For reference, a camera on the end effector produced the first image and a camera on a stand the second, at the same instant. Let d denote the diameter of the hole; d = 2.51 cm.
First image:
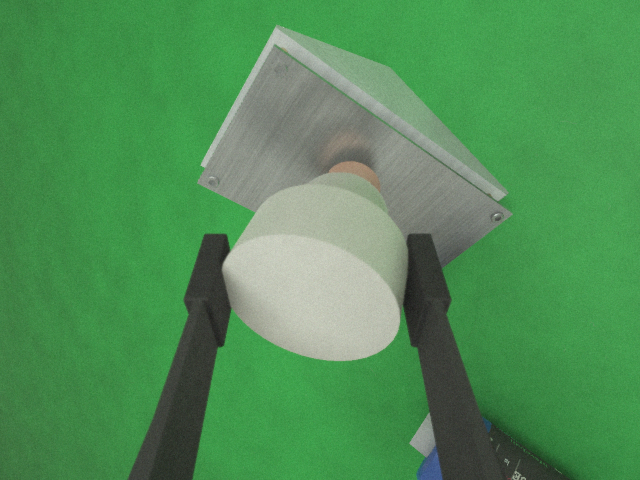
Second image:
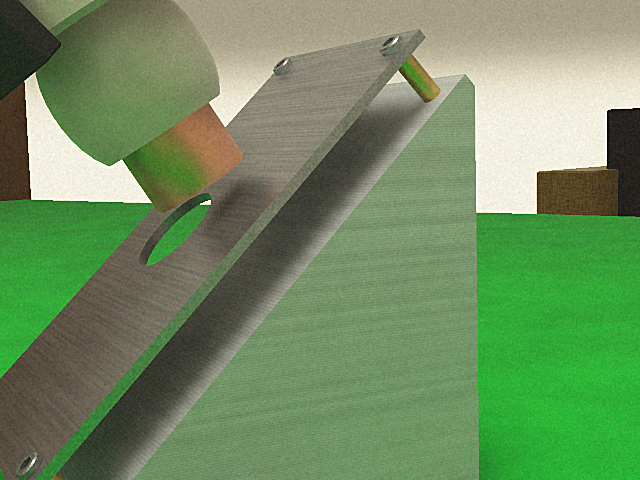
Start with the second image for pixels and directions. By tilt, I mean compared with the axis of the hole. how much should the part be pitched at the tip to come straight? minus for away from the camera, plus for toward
-11°

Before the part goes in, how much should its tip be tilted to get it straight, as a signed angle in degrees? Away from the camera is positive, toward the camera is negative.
+11°

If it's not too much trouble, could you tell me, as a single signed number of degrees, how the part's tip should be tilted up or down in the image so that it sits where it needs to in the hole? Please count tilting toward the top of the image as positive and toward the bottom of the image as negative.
+11°

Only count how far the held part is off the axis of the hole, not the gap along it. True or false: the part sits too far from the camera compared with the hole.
False

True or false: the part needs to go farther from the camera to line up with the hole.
True

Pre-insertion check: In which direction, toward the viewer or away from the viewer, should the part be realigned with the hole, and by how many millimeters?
Away from the viewer, 10.8 mm

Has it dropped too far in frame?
No

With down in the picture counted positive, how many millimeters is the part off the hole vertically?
-12.5 mm
